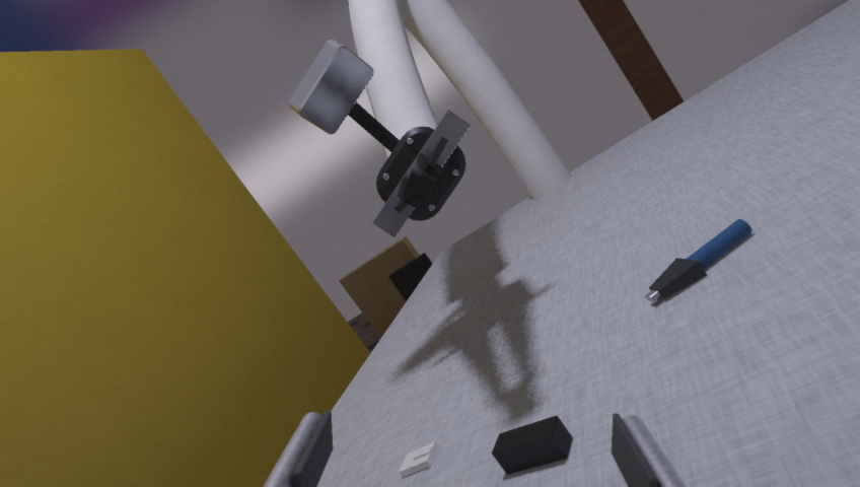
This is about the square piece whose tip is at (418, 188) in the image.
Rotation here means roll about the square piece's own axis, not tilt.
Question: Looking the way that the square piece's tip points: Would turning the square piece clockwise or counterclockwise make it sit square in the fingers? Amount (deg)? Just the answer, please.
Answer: Counterclockwise, 15°

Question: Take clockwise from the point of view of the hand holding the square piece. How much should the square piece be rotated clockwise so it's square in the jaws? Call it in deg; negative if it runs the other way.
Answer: -15

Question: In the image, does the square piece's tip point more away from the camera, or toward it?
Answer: Toward
